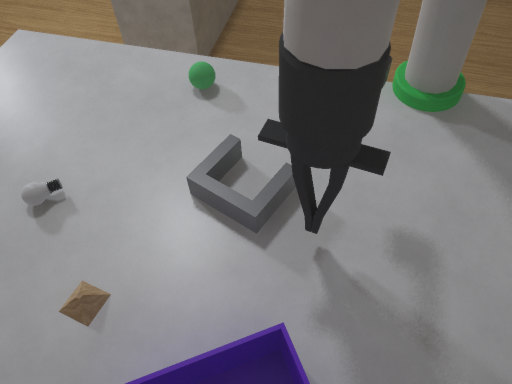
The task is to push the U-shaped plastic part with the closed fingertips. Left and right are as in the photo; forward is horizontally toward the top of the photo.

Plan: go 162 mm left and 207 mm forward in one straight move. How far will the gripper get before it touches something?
About 46 mm
